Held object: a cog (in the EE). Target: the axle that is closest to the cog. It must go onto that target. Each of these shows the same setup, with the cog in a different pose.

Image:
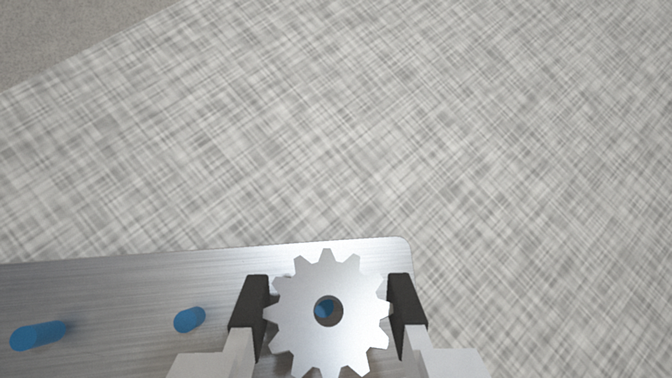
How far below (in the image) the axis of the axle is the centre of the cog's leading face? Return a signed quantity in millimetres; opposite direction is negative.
1.6
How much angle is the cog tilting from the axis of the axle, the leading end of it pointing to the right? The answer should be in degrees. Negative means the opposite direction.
8

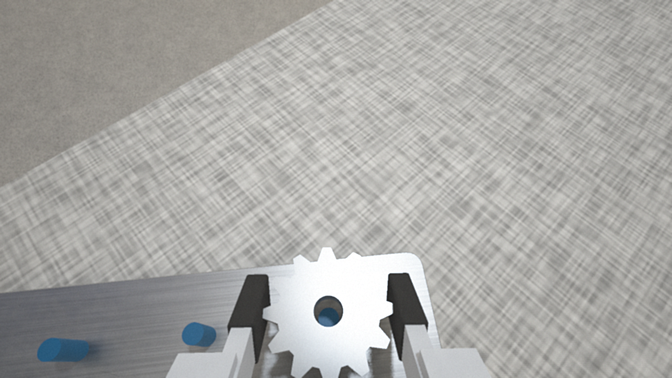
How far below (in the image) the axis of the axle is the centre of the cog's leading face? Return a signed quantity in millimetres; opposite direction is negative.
0.0
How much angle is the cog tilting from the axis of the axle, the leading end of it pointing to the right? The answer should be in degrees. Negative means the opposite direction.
0

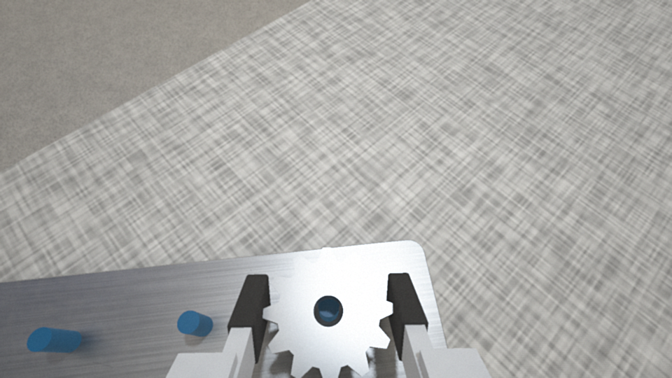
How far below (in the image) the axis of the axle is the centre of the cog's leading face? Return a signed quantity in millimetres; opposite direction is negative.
4.3
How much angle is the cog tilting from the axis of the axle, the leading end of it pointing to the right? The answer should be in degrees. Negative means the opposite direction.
0

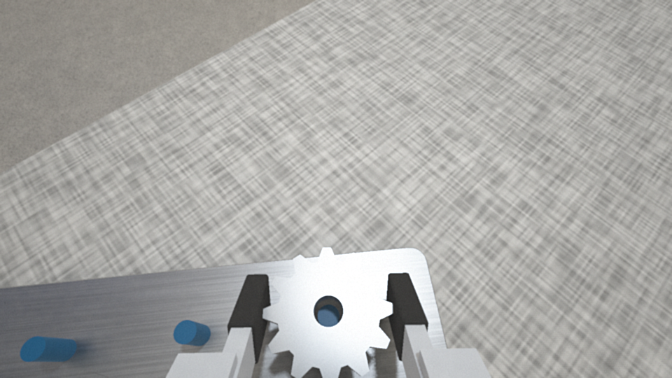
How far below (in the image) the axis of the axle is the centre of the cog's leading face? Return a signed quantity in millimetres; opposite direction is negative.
0.0
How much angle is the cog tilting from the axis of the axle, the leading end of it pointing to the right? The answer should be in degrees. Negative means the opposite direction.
0

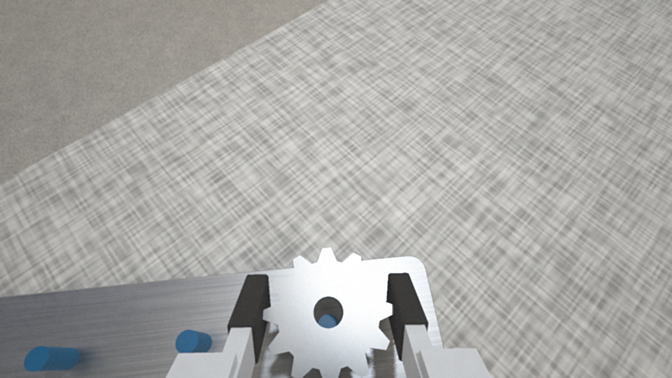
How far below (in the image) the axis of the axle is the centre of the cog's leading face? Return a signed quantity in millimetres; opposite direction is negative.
-3.4
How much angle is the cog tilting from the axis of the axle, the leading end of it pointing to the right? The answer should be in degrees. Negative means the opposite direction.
0

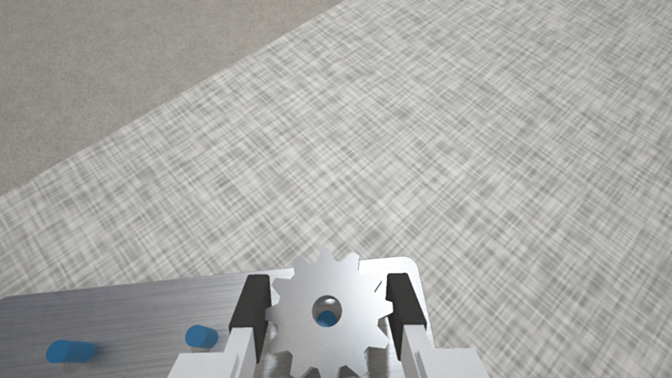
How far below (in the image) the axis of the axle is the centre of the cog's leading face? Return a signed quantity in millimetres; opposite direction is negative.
-0.5
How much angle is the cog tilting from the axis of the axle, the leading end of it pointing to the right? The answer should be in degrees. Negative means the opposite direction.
7

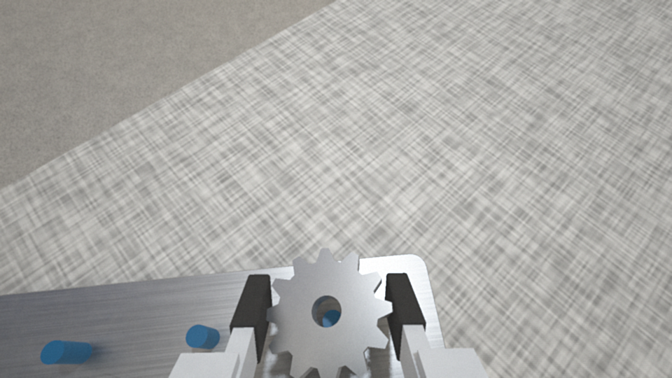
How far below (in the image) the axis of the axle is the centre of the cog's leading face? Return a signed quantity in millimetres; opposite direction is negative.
-1.0
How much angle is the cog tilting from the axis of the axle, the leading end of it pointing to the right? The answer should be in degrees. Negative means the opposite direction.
9

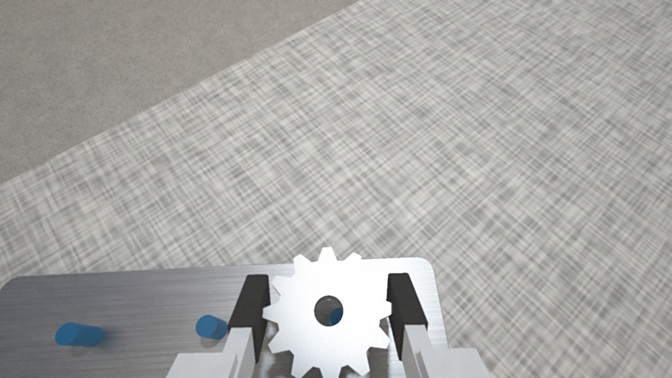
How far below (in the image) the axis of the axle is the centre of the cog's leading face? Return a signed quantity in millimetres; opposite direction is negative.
0.3
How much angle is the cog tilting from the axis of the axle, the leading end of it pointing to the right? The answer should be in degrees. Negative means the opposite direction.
-1
